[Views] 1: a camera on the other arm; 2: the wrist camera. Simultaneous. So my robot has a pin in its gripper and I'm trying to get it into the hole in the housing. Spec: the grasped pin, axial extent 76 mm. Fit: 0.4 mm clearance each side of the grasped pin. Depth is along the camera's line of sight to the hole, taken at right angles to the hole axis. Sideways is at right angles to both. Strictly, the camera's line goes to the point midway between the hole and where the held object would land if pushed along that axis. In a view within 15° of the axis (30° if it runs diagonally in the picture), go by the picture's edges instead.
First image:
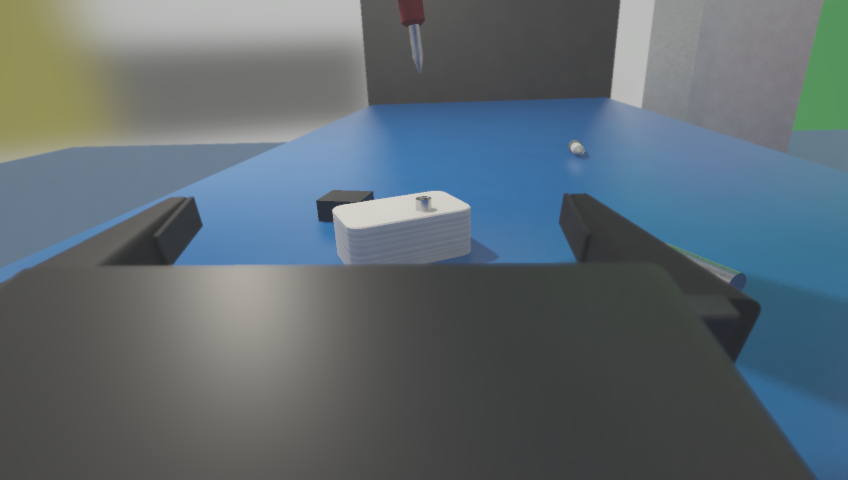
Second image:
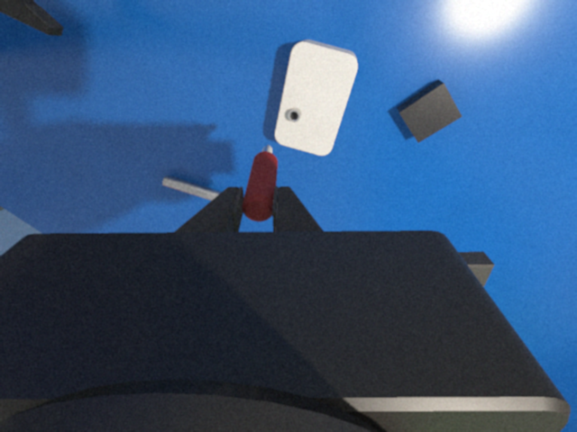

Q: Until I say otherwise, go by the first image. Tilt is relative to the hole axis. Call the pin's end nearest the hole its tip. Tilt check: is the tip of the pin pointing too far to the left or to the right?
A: right
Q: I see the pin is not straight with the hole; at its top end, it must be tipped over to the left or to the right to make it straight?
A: It must be tipped to the right.
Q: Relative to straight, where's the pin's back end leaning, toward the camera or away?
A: It's leaning away from the camera.
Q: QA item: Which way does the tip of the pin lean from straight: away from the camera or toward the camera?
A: The tip leans 8° toward the camera.
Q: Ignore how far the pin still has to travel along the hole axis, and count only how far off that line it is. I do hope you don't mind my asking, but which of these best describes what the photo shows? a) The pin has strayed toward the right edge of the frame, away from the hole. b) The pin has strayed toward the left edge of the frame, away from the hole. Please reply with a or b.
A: a
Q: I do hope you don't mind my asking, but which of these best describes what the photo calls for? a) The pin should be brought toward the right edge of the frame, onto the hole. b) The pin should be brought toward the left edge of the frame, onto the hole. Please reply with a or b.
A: b
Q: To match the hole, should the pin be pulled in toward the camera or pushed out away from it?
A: Pushed out
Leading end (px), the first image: x=420, y=73
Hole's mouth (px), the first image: x=423, y=198
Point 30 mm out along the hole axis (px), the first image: x=421, y=150
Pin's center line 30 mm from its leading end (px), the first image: x=412, y=16
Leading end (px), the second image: x=268, y=145
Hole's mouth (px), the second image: x=294, y=116
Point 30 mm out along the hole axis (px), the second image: x=287, y=126
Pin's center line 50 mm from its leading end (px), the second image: x=262, y=181
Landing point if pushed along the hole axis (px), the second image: x=288, y=113
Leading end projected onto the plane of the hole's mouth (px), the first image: x=425, y=200
